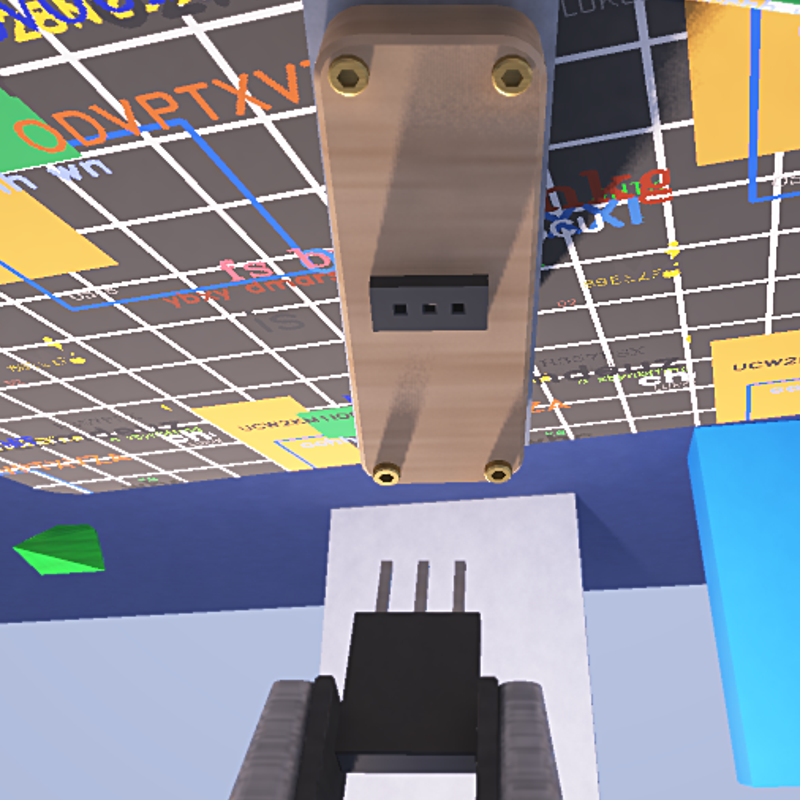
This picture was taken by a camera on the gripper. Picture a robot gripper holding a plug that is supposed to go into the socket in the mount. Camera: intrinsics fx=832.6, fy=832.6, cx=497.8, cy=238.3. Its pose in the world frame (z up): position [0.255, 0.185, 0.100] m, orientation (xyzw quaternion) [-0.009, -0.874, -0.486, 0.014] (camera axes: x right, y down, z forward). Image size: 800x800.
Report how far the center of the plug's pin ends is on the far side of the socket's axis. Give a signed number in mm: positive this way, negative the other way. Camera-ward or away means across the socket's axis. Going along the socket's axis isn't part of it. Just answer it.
+7.6
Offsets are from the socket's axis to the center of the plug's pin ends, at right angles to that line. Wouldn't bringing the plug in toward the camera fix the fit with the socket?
Yes
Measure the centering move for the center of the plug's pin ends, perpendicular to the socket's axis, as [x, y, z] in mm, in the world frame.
[-0.3, -7.1, -2.7]
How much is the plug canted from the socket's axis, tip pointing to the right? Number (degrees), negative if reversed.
+3
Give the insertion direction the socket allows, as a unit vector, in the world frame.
[0.01, 0.36, -0.93]
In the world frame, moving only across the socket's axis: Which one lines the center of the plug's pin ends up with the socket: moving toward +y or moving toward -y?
-y
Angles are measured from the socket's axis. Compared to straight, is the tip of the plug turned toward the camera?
Yes
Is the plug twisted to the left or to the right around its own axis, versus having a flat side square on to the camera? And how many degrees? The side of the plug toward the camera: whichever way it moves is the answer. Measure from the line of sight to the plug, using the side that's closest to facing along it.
Left, 6 deg
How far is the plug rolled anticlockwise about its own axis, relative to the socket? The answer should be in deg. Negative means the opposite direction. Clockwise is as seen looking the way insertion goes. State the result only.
+1
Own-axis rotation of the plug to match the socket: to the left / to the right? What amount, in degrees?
Right, 1 deg
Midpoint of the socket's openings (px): (429, 309)
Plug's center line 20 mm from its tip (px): (411, 718)
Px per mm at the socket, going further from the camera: 4.3
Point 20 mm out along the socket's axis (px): (426, 395)
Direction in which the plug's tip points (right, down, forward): [0.00, -0.62, 0.78]
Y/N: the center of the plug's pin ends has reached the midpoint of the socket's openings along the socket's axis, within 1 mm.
No
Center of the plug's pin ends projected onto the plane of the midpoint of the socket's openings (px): (430, 340)
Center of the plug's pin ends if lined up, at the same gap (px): (422, 531)
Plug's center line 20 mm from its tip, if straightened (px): (419, 716)
